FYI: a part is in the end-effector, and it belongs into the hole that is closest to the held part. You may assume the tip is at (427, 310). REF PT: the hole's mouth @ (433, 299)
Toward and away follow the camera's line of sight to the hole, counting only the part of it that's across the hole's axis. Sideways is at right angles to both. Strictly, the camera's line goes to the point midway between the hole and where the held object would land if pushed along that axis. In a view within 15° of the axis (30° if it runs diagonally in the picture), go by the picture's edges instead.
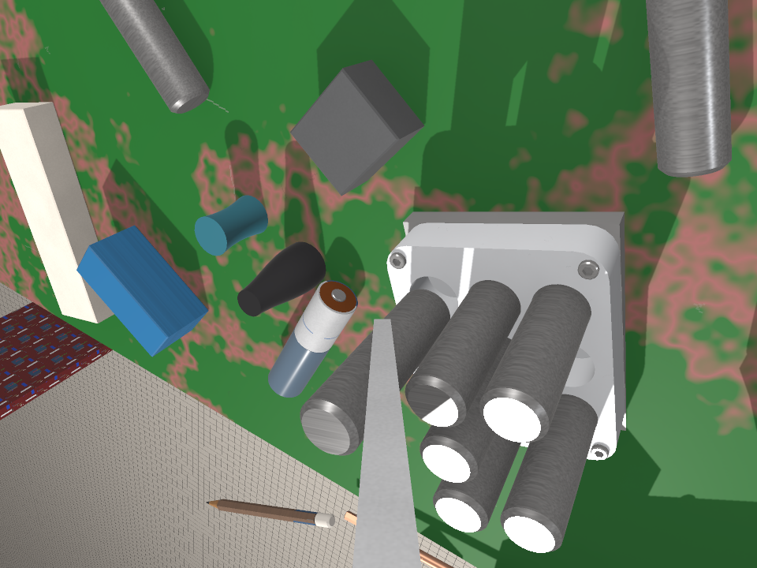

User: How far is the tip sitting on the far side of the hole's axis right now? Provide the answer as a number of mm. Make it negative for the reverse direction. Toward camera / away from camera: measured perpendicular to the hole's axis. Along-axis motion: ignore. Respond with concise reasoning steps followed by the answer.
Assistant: Tip at (427, 310), hole at (433, 299)
Gap along the axis ≈ 4.9 mm
Pushed straight in, it lands at (433, 302)
Its miss has a component of 2.7 px away from the camera
Scale that way ≈ 2.15 px/mm
Offset = 2.7 / 2.15 = 1.3 mm
=> +1.3

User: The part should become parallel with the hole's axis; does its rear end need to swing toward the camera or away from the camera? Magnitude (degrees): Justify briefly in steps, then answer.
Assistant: If it were straight, the part would be seen about 43° from end-on
It's seen about 38° from end-on
Its rear end leans 43 - 38 = 5° toward the camera, so its tip points away from the camera
=> away, 5°
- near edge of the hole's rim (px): (445, 282)
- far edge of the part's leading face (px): (417, 323)
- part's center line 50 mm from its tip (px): (355, 395)
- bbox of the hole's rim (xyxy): [409, 276, 458, 321]
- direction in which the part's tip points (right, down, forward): [0.46, -0.44, 0.77]
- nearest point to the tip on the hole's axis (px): (427, 306)
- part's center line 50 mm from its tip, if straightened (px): (356, 407)
